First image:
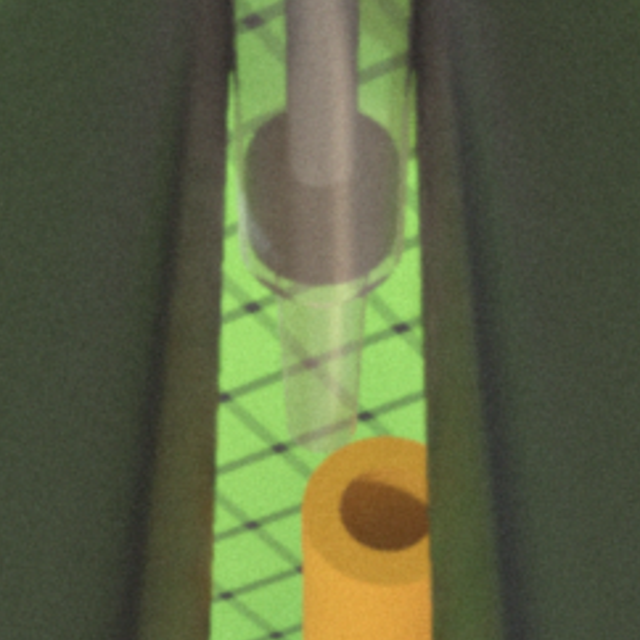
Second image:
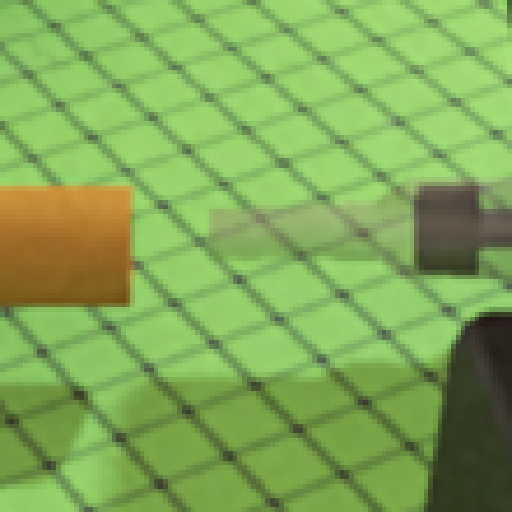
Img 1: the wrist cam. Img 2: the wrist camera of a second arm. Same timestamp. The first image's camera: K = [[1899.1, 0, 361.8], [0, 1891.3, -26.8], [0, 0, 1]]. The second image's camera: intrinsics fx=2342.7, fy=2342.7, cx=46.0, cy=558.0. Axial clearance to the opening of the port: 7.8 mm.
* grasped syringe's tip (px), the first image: [321, 423]
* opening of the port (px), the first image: [387, 508]
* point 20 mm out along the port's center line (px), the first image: [395, 331]
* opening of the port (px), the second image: [131, 247]
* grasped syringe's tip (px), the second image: [208, 233]
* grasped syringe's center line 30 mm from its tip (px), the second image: [505, 228]
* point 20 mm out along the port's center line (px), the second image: [330, 248]
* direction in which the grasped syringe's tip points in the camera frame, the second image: [-1.00, 0.00, 0.09]
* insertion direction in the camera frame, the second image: [-1.00, -0.02, 0.07]
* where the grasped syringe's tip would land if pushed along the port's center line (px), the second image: [133, 233]
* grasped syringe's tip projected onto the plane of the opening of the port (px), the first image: [321, 488]
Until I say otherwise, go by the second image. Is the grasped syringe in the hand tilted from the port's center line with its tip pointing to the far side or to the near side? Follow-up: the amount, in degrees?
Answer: far side, 1.0 degrees
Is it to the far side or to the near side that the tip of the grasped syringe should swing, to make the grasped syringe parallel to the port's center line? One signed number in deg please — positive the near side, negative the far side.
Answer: 1.0
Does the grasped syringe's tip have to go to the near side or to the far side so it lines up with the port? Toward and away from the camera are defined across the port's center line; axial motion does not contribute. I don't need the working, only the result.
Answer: near side
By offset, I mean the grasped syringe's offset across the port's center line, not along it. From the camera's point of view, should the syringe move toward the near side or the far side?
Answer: Toward the near side.
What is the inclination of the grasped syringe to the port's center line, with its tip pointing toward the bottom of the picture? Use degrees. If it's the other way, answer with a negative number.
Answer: 1.3
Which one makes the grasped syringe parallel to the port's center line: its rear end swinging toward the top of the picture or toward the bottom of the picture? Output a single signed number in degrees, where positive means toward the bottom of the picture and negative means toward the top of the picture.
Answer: 1.3
